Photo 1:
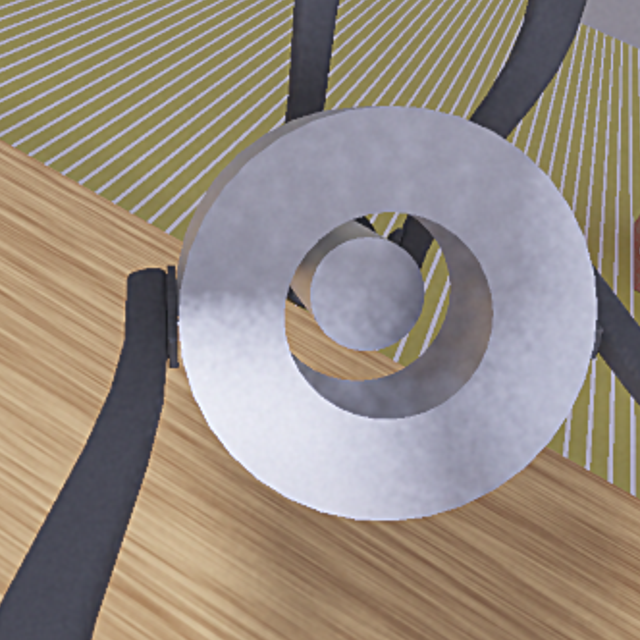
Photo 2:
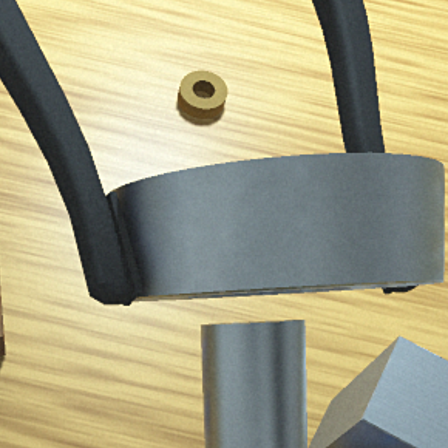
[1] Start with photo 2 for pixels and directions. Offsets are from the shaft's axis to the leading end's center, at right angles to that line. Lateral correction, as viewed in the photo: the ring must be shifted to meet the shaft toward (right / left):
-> Left
